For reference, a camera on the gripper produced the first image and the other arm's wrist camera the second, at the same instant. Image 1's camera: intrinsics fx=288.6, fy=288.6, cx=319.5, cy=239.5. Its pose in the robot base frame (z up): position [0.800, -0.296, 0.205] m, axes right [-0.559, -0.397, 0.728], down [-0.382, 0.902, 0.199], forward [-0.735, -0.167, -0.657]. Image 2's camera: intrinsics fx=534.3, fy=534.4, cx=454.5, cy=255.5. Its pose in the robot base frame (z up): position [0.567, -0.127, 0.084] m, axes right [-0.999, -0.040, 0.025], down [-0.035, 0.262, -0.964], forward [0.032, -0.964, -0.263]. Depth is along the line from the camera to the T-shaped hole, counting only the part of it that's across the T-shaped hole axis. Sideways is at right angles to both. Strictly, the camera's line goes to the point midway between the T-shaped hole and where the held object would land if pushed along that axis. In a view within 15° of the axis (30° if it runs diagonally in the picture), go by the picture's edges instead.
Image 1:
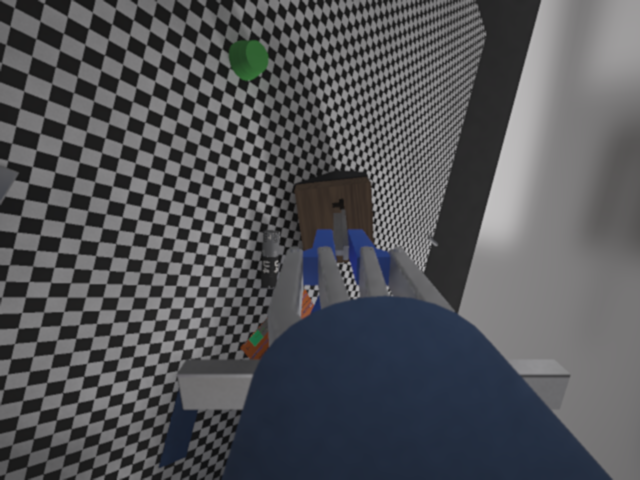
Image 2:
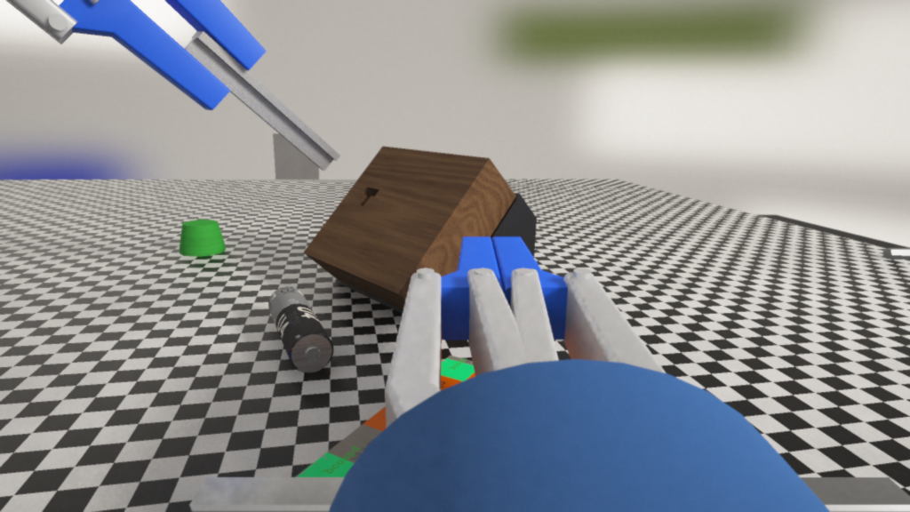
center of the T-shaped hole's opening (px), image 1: (338, 204)
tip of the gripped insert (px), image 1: (339, 215)
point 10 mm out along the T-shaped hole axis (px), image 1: (339, 208)
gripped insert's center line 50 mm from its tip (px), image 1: (340, 240)
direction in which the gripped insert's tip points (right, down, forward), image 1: [0.05, -0.41, 0.91]
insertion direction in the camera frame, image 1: [-0.01, -0.40, 0.92]
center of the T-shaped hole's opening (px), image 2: (366, 196)
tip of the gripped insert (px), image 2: (329, 162)
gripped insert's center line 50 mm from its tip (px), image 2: (234, 78)
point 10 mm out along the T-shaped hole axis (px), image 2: (353, 183)
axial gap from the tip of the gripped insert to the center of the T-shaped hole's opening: 25.6 mm
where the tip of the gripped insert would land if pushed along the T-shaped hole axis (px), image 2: (366, 198)
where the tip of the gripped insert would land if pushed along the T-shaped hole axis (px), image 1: (337, 205)
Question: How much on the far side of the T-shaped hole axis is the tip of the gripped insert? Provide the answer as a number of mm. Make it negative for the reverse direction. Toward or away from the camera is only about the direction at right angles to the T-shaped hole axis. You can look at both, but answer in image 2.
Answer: -0.9
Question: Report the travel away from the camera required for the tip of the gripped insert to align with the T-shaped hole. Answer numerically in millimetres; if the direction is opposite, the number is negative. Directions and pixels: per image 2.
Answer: 0.9
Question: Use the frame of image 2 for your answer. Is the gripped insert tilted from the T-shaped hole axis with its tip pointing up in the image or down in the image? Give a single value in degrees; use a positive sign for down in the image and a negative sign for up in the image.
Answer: -3
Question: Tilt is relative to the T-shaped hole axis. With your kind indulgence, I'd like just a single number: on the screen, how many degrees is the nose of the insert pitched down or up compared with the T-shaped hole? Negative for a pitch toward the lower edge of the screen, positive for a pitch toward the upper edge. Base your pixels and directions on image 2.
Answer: +3°
